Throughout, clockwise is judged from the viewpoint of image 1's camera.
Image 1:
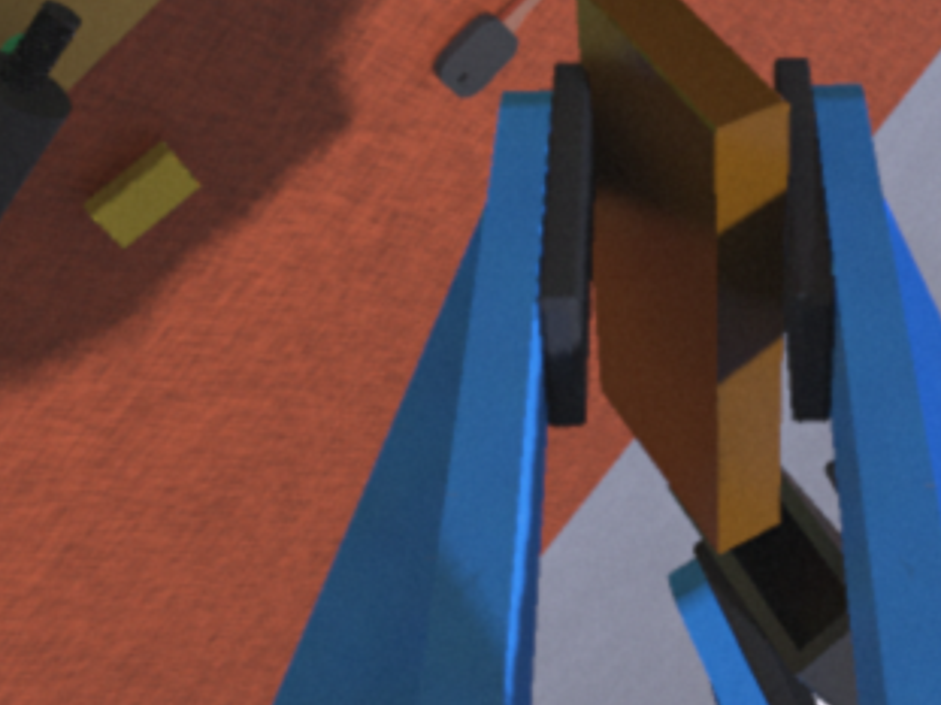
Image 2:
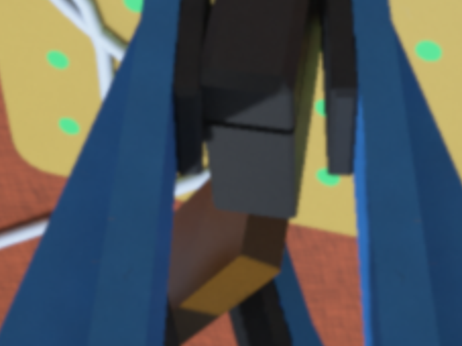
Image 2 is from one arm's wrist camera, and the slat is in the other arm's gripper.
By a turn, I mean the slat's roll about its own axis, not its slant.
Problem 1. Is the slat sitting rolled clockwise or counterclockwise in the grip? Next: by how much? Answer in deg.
Counterclockwise, 30°
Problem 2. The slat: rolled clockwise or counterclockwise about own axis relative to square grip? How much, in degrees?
Counterclockwise, 30°
